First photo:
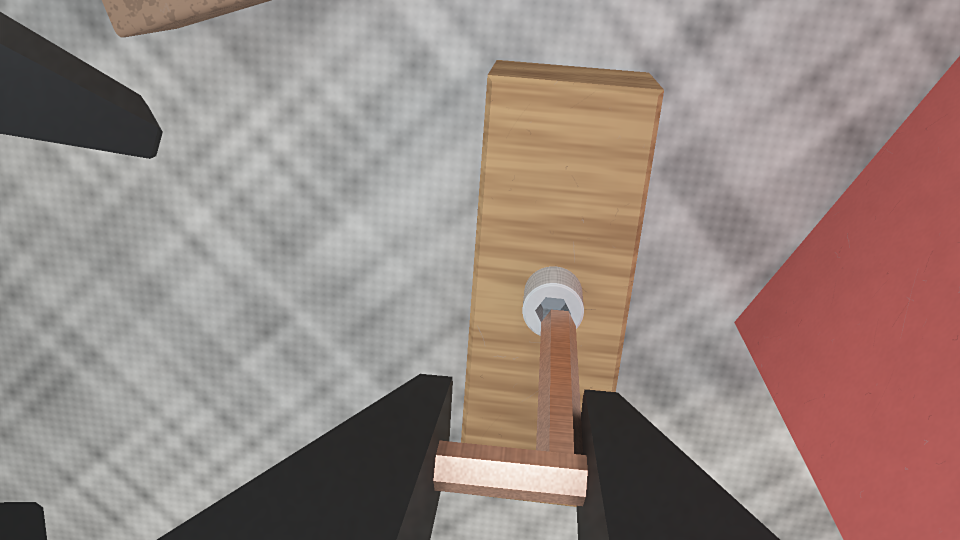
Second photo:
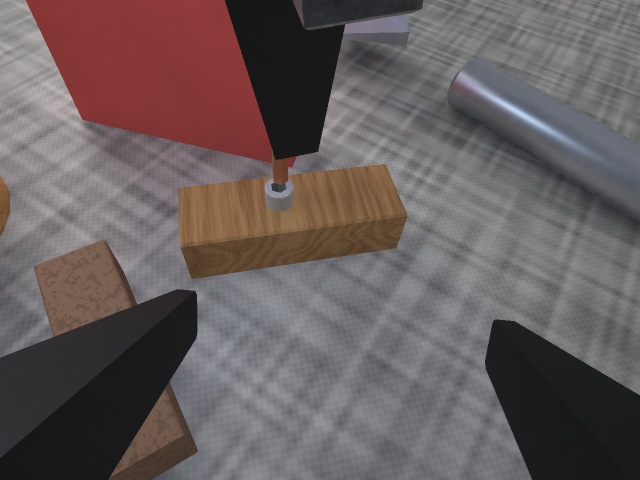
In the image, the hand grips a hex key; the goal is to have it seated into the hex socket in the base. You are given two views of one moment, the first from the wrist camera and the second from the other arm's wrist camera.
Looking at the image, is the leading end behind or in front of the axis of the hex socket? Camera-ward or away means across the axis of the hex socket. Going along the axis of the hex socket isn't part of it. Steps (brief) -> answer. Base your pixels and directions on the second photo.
The second photo: leading end at (280, 179), hex socket at (278, 186)
The first photo: leading end at (558, 323), hex socket at (553, 312)
Let g be the gap along the axis, d the offset away from the second photo's camera, and s the offset to the right in the second photo
s ≈ 0.5 mm
In the second photo it looks 2.3 mm out along the axis: 0.68 g + 0.73 d = 2.3
In the first photo it looks 0.8 mm across the axis (right is positive): 0.97 d - 0.24 s = 0.8
Solving: g = 2.4 mm, d = 0.9 mm
Final answer: Behind
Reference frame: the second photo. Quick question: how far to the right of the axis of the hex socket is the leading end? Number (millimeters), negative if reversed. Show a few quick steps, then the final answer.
Leading end at (280, 179), hex socket at (278, 186)
Gap along the axis ≈ 2.3 mm
Pushed straight in, it lands at (280, 184)
Its miss has a component of 1.6 px to the right
Scale that way ≈ 2.92 px/mm
Offset = 1.6 / 2.92 = 0.5 mm
Final answer: 0.5
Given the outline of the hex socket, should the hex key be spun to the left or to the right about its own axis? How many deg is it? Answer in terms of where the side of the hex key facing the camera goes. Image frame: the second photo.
Left, 1 degree
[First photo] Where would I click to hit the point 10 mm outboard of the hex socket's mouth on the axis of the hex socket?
(552, 341)
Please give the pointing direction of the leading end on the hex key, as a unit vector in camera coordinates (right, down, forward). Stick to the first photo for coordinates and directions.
[0.09, -0.37, 0.92]
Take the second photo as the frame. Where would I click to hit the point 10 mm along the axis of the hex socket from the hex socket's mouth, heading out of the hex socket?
(278, 165)
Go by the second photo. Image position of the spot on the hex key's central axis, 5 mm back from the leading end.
(280, 169)
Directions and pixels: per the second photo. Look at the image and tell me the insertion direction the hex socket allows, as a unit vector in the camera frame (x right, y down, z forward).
[-0.06, 0.59, 0.81]
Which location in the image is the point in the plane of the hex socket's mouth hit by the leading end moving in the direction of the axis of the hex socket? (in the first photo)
(558, 316)
